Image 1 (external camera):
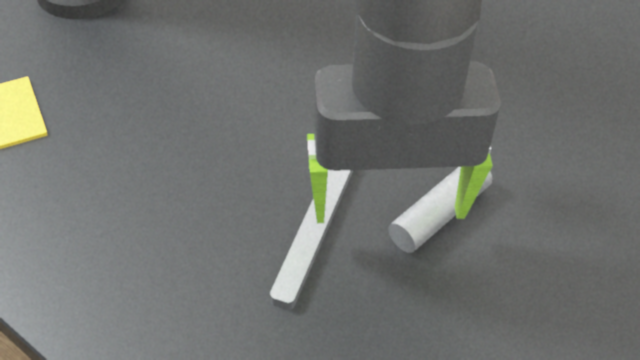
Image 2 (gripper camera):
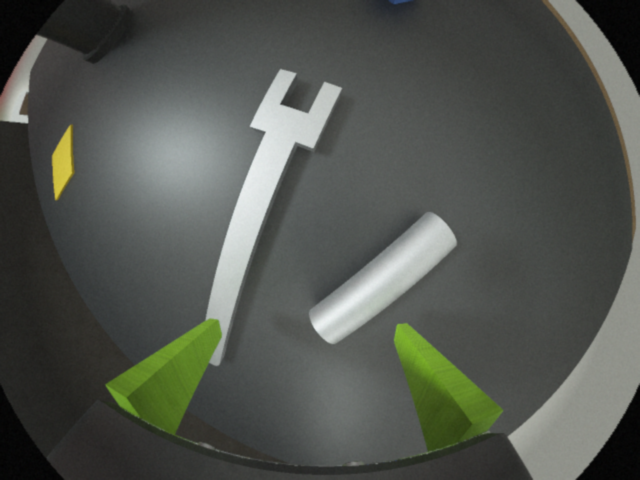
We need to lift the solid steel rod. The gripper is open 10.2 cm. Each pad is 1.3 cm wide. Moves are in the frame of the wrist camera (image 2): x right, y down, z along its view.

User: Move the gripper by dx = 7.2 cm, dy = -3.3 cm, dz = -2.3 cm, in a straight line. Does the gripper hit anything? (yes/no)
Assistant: no
